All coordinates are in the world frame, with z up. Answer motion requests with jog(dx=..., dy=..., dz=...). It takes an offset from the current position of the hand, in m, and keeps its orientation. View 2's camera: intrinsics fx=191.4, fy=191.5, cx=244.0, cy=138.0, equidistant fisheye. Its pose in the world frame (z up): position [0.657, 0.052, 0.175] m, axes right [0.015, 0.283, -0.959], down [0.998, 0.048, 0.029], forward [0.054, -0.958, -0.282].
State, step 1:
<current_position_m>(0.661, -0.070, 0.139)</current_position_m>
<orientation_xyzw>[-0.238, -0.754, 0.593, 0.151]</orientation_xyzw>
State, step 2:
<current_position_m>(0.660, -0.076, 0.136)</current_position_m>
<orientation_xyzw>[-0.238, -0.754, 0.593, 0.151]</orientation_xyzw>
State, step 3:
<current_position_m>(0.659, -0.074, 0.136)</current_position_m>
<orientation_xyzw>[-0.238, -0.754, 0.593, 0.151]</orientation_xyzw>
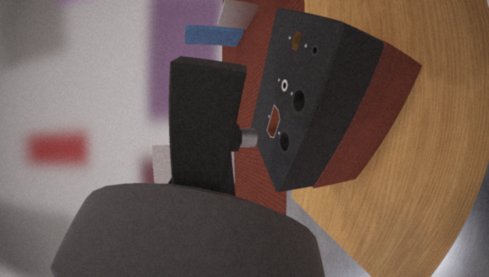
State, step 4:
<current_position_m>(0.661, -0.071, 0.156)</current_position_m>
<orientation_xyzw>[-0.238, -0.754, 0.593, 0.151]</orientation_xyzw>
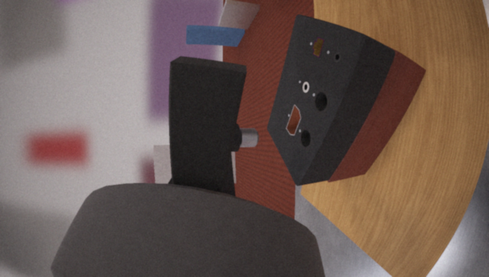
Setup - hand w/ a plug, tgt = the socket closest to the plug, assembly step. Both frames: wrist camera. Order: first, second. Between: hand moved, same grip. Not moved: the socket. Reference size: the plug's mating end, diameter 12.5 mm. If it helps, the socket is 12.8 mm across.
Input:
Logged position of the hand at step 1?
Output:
(0.661, -0.070, 0.139)

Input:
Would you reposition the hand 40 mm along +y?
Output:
jog(dx=0.000, dy=0.040, dz=0.000)
